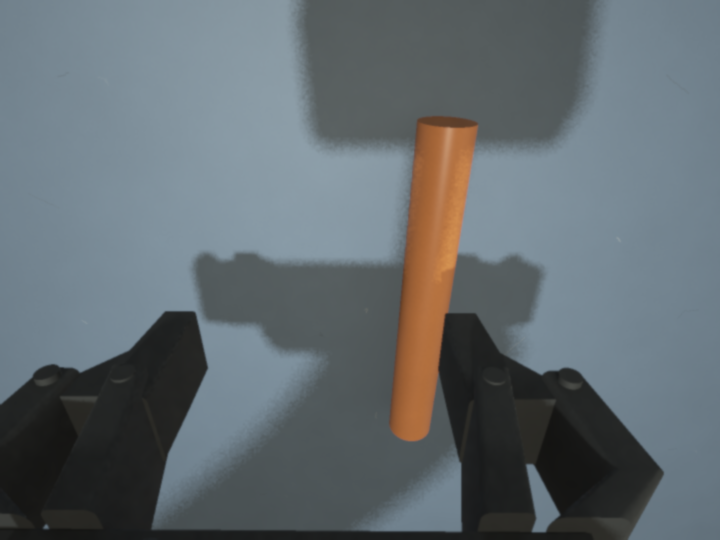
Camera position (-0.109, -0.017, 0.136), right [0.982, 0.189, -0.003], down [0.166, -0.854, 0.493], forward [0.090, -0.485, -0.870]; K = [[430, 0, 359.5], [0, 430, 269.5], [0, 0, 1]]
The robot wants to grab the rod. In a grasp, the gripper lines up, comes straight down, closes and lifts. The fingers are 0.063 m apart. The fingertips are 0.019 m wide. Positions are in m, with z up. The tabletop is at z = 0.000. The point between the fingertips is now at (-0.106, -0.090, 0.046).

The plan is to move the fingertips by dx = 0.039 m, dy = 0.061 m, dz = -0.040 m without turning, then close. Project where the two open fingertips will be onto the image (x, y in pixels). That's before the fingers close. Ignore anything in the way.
(388, 105) and (610, 107)

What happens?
It's held firmly, and lifts cleanly.

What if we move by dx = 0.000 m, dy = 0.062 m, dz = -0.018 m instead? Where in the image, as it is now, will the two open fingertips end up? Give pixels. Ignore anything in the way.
(230, 82) and (504, 84)

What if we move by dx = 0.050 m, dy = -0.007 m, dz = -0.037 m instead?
(377, 313) and (554, 314)

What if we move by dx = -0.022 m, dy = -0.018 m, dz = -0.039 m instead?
(173, 300) and (349, 301)
